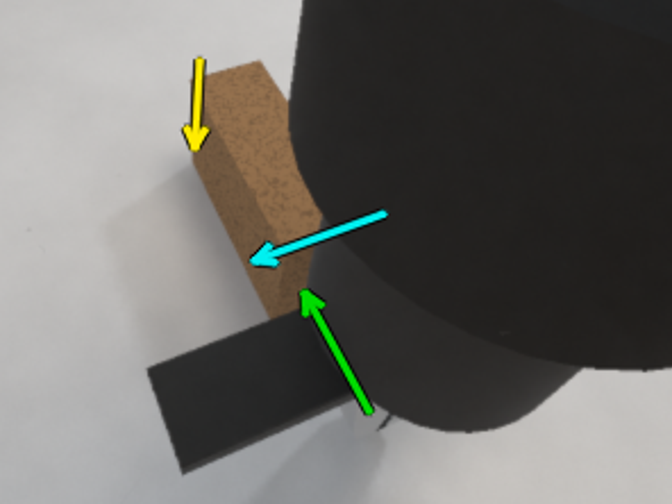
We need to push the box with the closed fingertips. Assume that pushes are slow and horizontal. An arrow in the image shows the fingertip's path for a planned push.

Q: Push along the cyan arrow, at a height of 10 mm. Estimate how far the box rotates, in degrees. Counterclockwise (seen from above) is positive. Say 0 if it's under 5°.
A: -51
